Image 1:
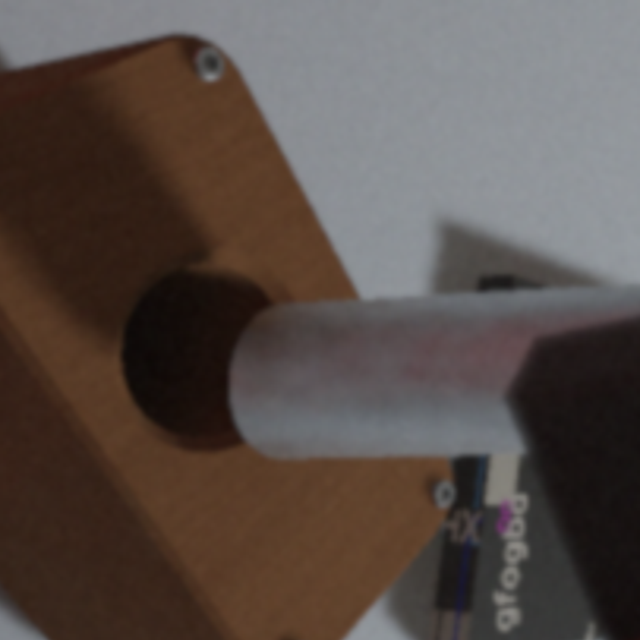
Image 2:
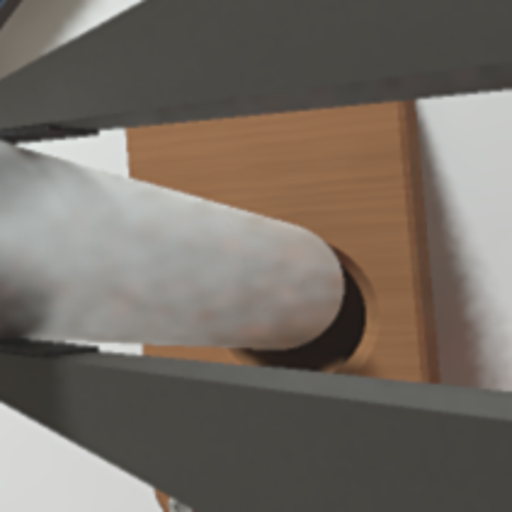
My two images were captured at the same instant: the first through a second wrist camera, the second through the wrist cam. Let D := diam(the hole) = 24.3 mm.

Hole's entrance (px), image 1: (217, 349)
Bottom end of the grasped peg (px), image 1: (287, 380)
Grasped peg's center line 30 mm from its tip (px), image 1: (485, 372)
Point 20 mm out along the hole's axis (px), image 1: (320, 346)
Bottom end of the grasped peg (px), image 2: (274, 285)
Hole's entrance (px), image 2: (286, 314)
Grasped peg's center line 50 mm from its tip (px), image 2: (135, 263)
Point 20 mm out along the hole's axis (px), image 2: (266, 322)
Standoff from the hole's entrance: 10 mm
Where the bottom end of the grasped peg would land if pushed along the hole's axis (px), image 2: (283, 283)
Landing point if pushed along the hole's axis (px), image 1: (237, 381)
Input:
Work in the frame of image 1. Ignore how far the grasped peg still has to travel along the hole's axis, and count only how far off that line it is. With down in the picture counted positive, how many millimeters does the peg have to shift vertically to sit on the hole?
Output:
-4 mm
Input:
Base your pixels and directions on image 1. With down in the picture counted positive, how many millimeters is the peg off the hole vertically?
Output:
4 mm
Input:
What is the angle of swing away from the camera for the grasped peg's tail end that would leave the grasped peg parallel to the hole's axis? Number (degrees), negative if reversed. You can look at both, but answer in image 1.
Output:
-12
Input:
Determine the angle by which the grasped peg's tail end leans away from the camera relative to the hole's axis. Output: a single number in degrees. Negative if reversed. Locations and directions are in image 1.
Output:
12
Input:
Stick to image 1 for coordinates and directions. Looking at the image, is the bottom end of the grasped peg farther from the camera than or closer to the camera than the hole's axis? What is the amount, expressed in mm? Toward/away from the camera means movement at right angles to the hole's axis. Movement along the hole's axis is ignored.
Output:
Farther, 3 mm
